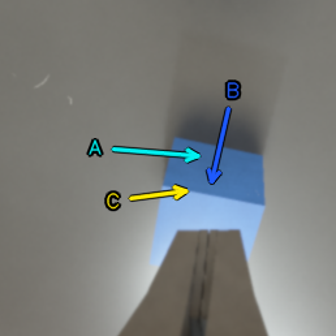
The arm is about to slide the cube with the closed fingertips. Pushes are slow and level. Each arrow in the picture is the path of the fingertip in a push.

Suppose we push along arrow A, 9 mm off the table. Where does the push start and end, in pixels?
From (113, 149) to (197, 155)

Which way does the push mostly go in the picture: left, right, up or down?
right

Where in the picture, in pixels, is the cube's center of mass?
(208, 208)

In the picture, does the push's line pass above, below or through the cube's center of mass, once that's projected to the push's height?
Above it

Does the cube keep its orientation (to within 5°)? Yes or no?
No
